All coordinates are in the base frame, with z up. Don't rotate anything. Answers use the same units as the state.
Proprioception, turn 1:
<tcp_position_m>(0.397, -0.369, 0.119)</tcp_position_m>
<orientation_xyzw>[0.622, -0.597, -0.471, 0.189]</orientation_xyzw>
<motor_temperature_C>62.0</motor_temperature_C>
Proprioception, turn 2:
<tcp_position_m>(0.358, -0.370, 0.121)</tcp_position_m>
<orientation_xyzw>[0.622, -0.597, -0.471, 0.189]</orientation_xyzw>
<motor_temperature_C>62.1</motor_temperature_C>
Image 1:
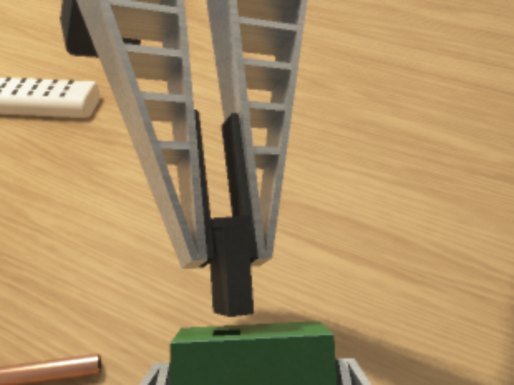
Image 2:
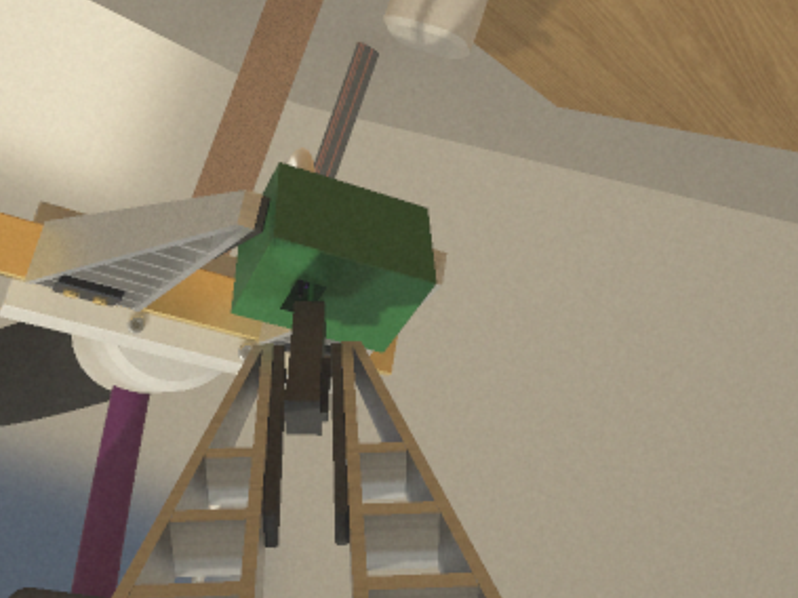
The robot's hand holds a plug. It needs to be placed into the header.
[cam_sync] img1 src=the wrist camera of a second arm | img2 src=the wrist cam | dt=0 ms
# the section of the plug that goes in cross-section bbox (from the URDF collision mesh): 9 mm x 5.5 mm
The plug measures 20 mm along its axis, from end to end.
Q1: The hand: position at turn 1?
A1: (0.397, -0.369, 0.119)
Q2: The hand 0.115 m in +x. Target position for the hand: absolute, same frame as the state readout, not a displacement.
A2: (0.473, -0.370, 0.121)
